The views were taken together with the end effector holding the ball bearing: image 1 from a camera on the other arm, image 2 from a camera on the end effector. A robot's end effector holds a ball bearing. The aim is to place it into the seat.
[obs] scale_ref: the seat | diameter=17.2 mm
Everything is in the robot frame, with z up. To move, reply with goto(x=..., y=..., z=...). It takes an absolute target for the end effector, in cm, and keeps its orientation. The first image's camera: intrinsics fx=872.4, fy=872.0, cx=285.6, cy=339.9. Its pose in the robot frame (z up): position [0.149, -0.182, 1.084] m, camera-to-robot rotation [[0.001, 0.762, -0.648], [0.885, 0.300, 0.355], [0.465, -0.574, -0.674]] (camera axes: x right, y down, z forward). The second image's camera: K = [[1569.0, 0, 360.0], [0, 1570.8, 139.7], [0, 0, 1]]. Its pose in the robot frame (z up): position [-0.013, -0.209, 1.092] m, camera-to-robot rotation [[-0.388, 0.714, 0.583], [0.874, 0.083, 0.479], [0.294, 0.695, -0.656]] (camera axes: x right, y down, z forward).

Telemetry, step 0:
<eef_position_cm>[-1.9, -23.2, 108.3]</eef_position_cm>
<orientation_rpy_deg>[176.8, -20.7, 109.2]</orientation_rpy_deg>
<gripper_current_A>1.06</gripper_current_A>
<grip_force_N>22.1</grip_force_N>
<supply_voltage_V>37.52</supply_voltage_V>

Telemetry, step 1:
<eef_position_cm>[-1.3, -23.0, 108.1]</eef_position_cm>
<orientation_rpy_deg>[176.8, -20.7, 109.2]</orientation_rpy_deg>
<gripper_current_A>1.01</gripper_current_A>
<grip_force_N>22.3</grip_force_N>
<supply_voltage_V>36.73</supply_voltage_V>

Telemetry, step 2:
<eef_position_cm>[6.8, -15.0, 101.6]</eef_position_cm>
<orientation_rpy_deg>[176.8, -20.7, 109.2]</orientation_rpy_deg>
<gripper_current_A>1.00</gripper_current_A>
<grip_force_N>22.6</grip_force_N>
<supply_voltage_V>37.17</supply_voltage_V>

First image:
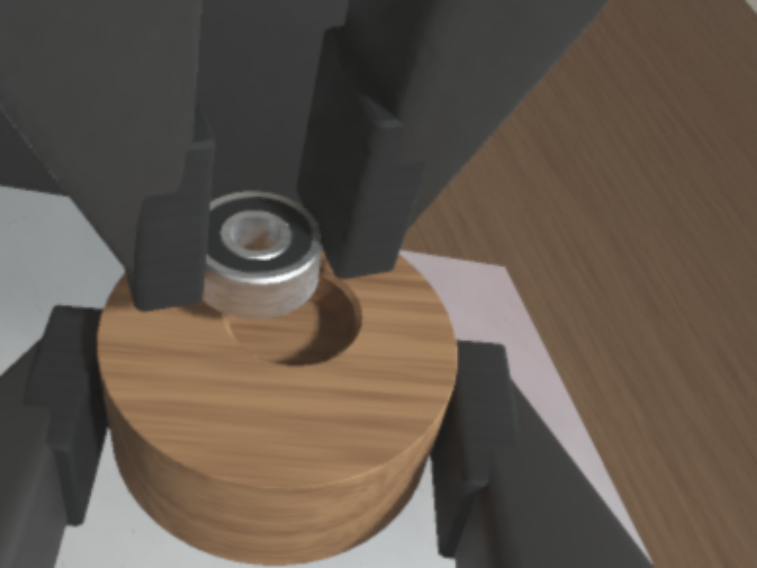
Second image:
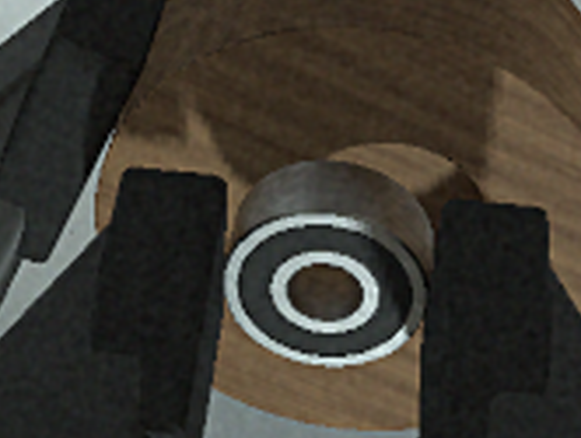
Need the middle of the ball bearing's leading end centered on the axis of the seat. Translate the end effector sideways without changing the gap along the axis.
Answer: goto(x=6.9, y=-14.5, z=101.8)
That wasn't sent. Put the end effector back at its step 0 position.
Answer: goto(x=-1.9, y=-23.2, z=108.3)
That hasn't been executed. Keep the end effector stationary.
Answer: goto(x=6.8, y=-15.0, z=101.6)
